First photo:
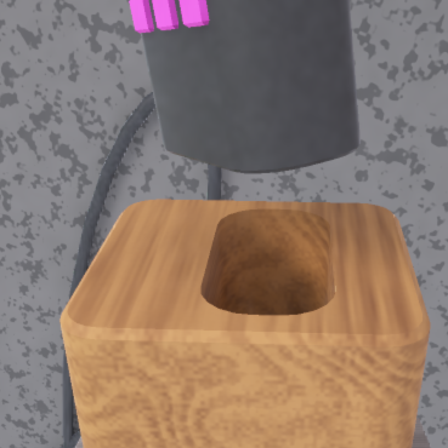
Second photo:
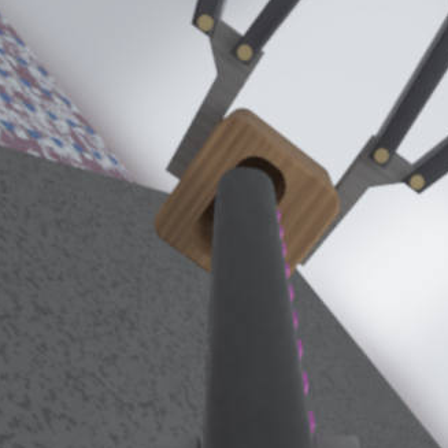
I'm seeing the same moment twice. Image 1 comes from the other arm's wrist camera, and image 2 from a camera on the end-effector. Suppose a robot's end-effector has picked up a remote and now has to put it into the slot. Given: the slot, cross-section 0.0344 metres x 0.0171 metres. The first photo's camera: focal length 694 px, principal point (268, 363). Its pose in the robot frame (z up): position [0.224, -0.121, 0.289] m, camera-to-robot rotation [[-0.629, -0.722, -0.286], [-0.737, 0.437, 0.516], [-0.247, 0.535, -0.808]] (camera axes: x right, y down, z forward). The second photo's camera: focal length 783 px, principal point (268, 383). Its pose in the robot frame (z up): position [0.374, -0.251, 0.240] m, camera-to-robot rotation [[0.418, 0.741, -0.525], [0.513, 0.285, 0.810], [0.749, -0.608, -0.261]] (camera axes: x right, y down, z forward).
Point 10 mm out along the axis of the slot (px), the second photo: (236, 216)
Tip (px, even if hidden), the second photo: (241, 225)
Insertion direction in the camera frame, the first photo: [0.00, 0.83, 0.55]

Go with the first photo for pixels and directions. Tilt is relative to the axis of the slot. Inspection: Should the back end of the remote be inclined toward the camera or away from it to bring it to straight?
The back end should be inclined 6° toward the camera.

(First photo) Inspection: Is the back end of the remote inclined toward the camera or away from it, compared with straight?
The back end is inclined 6° away from the camera.
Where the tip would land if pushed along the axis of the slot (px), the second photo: (244, 216)
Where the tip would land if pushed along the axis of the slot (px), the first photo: (254, 253)

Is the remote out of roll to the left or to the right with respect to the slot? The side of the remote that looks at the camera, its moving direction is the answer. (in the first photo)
Right
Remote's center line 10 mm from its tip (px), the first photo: (241, 64)
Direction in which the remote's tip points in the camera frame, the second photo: [-0.04, -0.53, 0.85]

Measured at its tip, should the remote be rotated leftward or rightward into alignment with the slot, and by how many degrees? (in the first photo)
Leftward, 8°

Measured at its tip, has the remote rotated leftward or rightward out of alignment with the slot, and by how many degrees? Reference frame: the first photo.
Rightward, 8°
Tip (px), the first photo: (253, 148)

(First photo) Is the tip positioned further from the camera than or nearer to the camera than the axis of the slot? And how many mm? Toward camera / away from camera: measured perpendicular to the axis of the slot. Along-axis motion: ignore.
0 mm

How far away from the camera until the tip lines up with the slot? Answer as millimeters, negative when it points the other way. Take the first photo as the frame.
0
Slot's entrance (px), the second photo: (238, 210)

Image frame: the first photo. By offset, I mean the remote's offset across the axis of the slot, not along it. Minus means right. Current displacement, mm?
2 mm

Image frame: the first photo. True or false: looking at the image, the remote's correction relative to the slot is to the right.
True
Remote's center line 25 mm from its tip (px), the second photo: (243, 259)
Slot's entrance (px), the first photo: (271, 254)
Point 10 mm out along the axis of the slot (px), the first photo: (271, 183)
